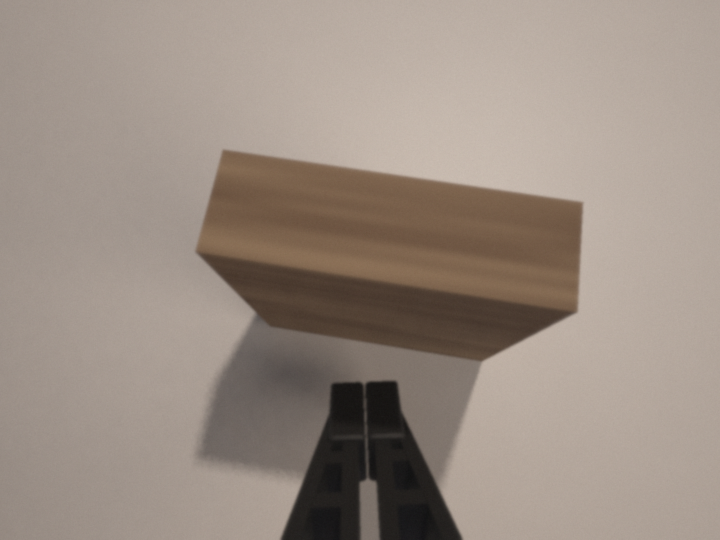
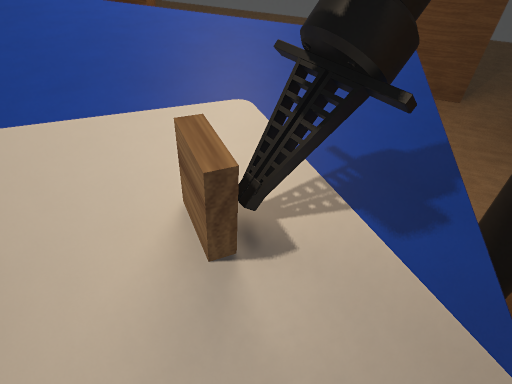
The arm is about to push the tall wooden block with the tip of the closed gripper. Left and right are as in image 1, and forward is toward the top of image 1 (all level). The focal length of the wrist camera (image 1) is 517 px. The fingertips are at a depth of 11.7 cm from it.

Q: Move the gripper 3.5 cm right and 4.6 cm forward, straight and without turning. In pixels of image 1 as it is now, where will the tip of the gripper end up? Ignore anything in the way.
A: [503, 214]

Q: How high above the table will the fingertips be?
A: 1.1 cm

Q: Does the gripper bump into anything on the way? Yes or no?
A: Yes
